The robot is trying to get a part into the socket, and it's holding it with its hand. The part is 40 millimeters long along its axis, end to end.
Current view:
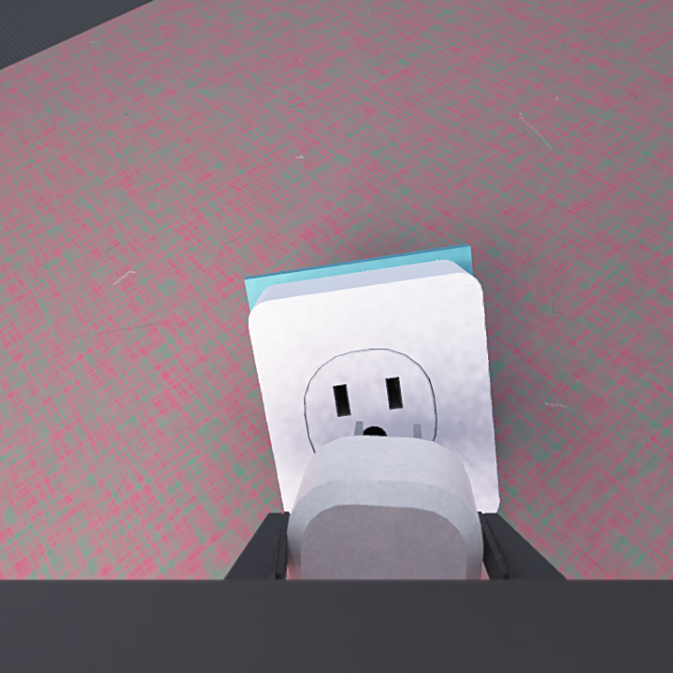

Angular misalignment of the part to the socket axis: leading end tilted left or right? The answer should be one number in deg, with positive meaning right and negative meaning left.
6
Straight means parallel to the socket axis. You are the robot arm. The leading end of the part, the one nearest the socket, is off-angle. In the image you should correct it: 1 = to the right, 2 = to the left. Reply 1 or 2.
2
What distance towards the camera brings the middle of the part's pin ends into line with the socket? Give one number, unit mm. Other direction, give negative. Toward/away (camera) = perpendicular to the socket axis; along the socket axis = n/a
4.9
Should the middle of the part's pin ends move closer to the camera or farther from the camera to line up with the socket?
Closer
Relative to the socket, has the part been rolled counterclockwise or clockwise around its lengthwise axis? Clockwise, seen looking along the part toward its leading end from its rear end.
Clockwise
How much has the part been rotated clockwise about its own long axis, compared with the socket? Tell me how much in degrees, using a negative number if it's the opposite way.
9
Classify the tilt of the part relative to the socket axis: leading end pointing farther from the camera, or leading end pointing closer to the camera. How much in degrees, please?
Farther, 2 degrees
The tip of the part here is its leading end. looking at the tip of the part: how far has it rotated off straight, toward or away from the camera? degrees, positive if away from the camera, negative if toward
+2°
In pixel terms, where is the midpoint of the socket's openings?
(370, 416)
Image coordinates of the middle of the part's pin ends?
(387, 456)
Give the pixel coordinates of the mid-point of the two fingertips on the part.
(382, 524)
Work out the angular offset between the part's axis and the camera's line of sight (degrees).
26 degrees
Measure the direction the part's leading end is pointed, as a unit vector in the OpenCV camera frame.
[0.11, -0.25, 0.96]
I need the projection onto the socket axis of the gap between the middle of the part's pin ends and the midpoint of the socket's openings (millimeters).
11.9 mm
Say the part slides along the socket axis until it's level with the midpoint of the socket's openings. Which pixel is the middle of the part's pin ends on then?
(383, 433)
